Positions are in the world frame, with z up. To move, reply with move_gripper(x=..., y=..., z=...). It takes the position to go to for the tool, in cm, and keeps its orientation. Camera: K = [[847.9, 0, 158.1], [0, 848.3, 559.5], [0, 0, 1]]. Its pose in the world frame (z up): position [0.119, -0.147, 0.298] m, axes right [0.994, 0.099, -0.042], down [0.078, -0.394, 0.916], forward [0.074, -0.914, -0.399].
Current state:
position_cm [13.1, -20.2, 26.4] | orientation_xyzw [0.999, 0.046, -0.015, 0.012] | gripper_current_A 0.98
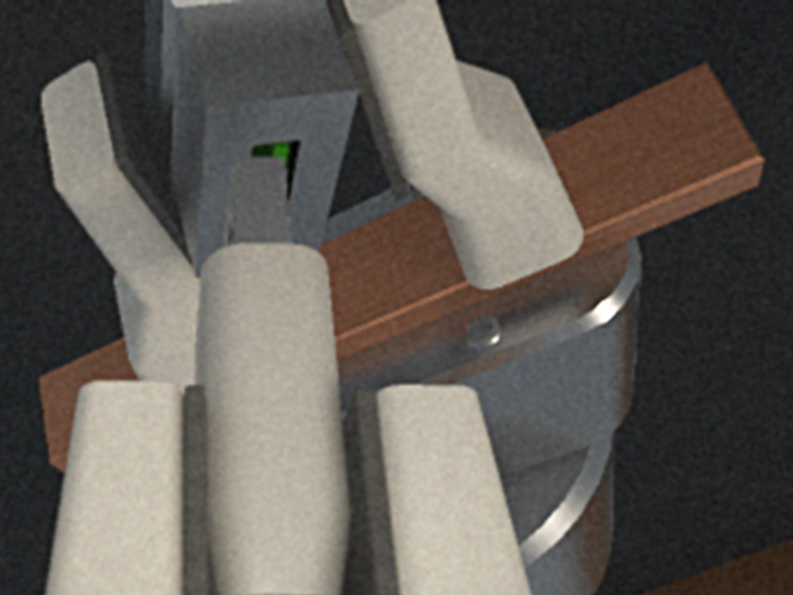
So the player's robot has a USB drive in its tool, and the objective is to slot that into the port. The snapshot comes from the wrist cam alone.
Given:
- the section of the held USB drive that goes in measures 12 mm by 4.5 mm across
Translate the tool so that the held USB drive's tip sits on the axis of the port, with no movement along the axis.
move_gripper(x=13.5, y=-20.7, z=26.3)
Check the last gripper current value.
0.98 A
